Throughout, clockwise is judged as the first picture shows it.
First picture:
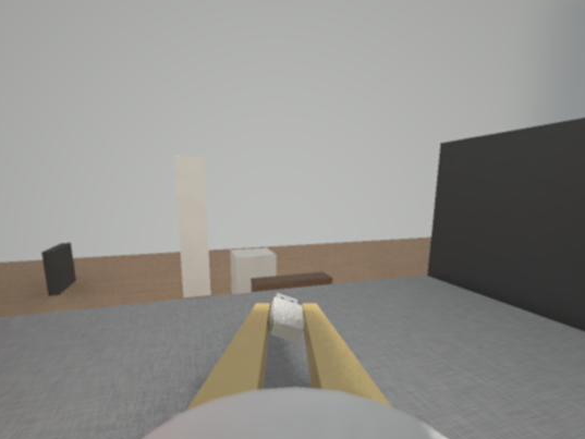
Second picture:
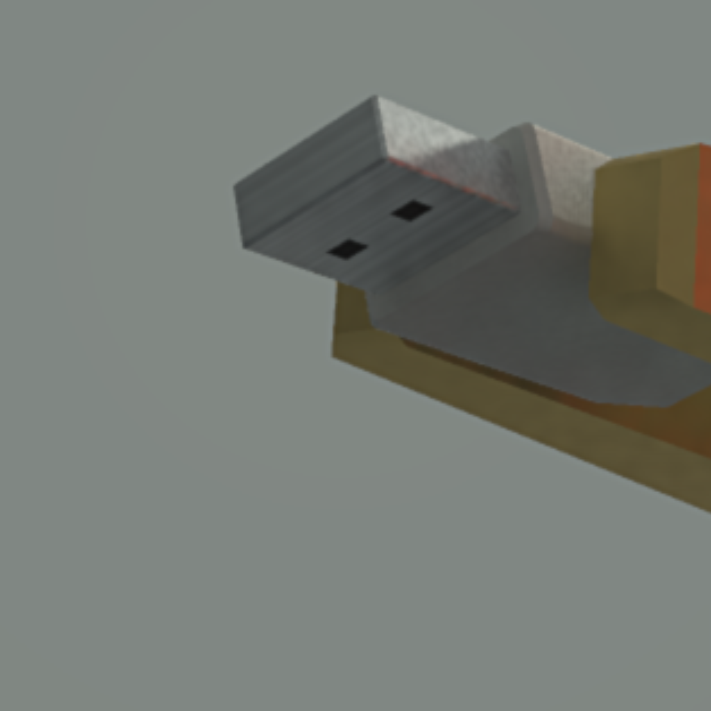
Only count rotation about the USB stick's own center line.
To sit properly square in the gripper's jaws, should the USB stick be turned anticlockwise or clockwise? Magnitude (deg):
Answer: anticlockwise, 19 degrees
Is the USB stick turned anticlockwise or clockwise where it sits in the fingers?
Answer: clockwise
